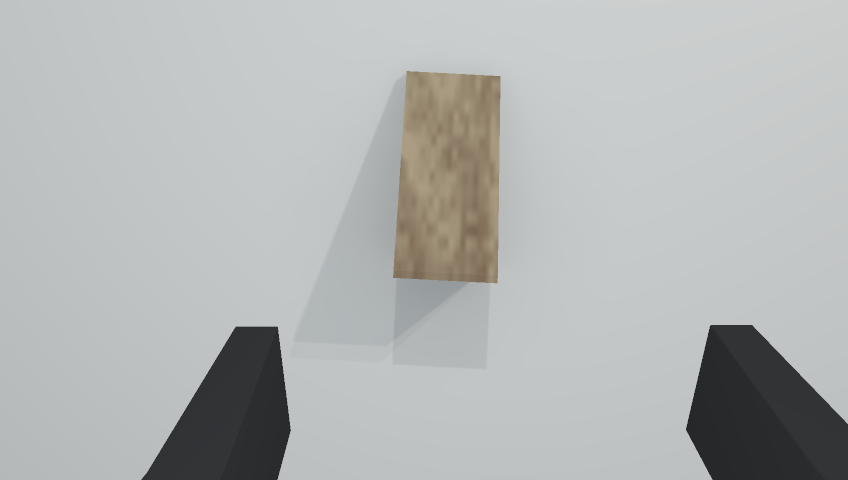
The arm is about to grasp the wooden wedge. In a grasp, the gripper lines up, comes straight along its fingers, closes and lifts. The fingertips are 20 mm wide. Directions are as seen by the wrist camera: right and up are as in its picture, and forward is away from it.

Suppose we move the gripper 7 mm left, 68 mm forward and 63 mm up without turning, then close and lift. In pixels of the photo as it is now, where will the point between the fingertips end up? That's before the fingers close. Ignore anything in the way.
(435, 81)

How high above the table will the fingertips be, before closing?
24 mm

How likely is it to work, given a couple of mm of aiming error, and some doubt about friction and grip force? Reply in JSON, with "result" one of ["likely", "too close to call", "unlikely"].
{"result": "unlikely"}
